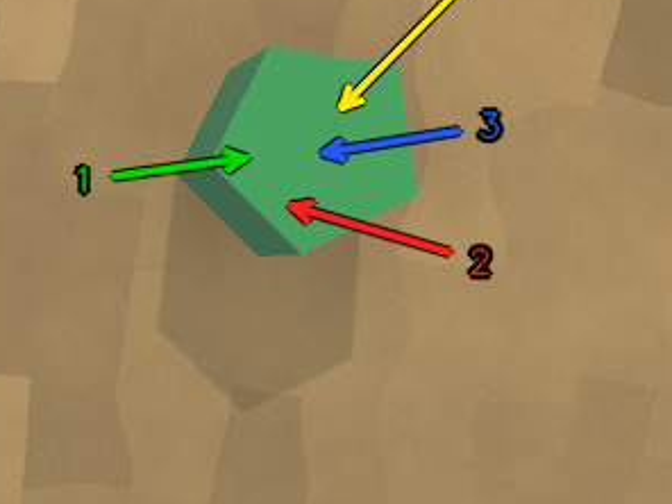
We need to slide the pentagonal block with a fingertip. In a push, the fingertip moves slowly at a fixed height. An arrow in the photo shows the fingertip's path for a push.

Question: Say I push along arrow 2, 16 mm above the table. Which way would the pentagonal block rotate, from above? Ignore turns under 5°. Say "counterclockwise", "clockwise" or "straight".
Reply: clockwise
